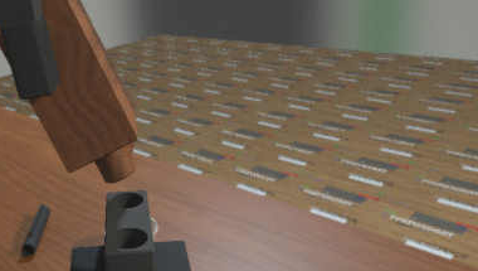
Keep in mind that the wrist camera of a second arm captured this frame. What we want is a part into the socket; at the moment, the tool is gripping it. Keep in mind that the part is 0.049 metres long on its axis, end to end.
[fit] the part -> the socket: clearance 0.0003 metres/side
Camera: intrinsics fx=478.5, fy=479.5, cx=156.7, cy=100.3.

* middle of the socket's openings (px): (127, 217)
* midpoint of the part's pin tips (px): (122, 164)
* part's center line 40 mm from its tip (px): (53, 33)
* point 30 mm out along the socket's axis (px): (122, 111)
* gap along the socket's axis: 12.3 mm
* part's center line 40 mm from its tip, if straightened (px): (114, 18)
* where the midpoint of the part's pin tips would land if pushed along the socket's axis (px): (123, 204)

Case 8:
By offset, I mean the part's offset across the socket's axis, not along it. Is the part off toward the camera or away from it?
away

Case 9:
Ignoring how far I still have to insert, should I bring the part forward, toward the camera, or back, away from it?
I should bring it forward.

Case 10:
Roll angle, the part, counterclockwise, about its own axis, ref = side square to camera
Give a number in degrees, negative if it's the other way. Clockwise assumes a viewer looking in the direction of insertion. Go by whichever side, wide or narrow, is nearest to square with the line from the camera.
-8

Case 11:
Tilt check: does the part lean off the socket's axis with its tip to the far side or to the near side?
near side

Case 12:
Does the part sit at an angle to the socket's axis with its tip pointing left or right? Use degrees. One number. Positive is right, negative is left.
24

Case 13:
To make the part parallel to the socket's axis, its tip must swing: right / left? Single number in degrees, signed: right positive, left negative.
-24

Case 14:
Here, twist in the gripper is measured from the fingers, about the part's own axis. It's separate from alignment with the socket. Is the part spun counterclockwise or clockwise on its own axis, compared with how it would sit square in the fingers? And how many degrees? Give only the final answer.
counterclockwise, 6°
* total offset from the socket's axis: 7.7 mm
